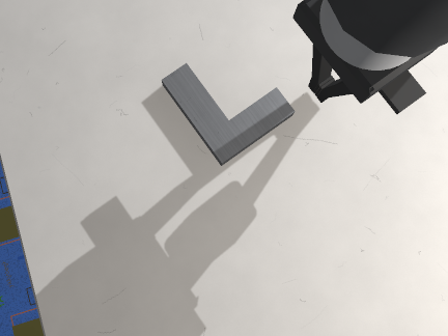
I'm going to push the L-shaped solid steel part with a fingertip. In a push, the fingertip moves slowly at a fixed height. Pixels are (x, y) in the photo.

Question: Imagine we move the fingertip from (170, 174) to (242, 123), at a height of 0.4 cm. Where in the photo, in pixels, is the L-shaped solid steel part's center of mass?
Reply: (224, 115)

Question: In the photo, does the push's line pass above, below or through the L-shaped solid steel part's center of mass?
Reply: Below it

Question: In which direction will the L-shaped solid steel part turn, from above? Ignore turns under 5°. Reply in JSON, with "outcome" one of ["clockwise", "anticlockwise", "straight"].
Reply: {"outcome": "anticlockwise"}
